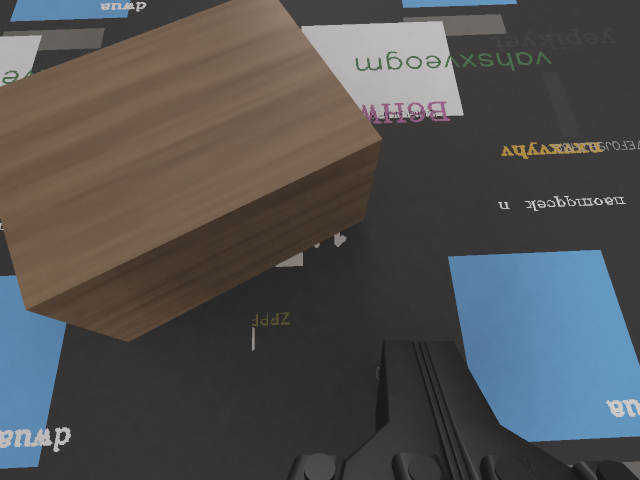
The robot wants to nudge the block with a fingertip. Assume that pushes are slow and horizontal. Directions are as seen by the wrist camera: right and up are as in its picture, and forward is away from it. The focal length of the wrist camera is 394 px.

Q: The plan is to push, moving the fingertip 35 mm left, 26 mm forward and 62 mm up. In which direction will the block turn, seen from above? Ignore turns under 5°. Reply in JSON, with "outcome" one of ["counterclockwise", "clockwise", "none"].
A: {"outcome": "counterclockwise"}

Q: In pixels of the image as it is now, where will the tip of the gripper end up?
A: (273, 142)
